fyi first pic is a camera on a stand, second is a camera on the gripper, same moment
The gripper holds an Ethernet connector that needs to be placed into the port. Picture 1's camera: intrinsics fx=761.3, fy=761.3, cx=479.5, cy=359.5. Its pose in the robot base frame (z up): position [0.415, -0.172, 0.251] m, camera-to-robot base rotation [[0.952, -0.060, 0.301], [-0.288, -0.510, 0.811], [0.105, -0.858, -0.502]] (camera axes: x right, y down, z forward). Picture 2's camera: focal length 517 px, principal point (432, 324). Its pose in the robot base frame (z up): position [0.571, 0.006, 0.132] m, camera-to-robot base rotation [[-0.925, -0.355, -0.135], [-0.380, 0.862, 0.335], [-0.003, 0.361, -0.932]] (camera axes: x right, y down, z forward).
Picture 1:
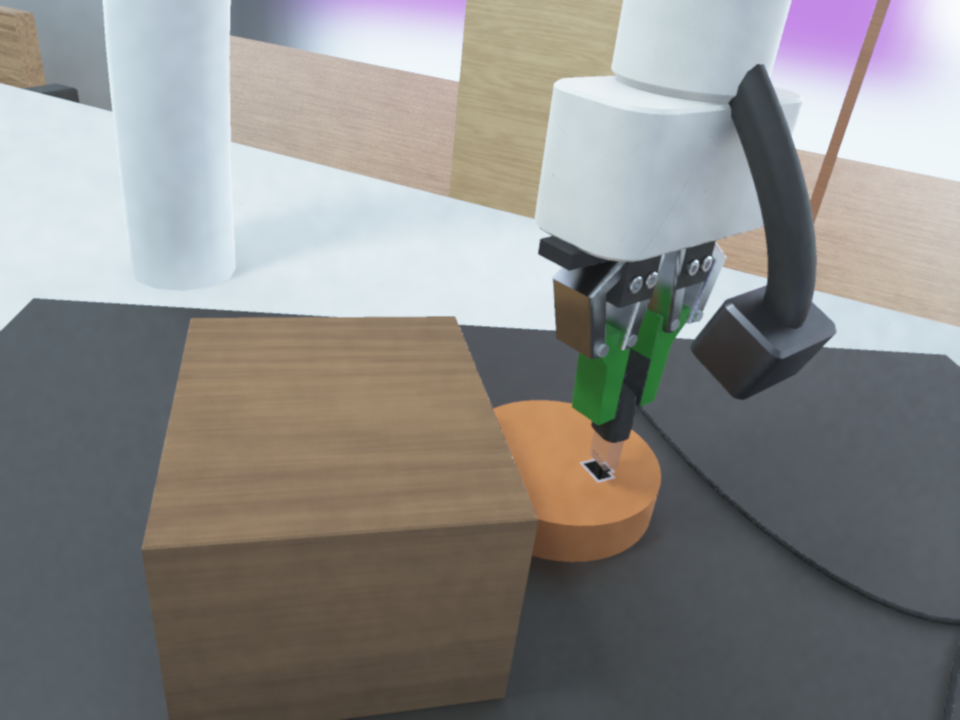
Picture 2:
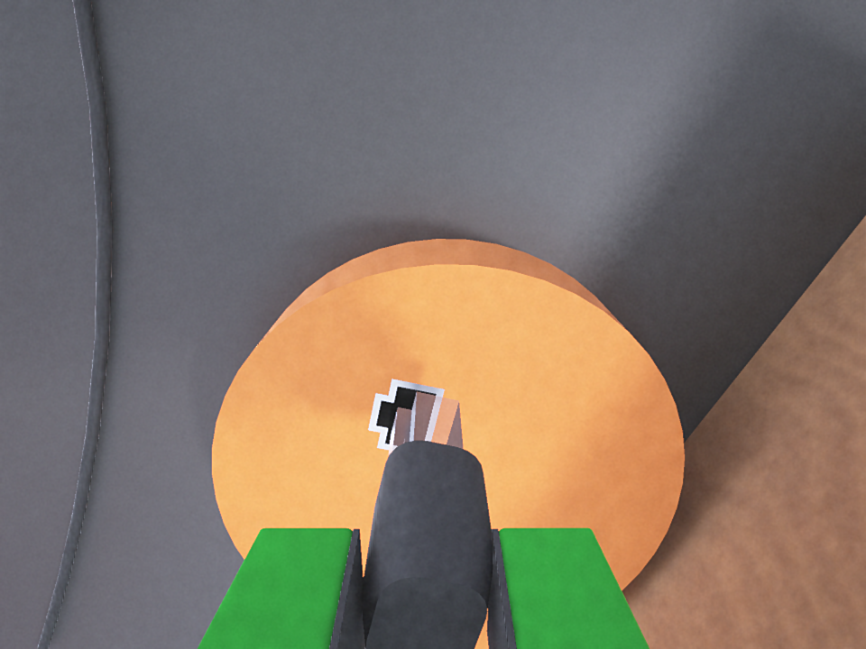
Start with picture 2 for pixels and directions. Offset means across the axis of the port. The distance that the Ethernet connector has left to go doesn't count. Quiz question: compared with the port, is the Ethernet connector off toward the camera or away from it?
Toward it
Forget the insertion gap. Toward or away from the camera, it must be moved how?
Away from the camera
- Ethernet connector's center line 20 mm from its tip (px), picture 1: (612, 421)
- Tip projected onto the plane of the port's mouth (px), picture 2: (429, 398)
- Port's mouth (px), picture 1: (597, 470)
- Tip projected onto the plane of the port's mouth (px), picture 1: (599, 478)
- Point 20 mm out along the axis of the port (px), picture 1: (606, 432)
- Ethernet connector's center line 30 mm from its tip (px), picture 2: (426, 589)
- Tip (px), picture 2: (429, 427)
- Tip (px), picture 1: (603, 461)
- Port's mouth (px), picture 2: (410, 419)
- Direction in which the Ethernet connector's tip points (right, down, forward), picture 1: [-0.10, 0.86, 0.50]
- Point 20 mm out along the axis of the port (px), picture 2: (403, 495)
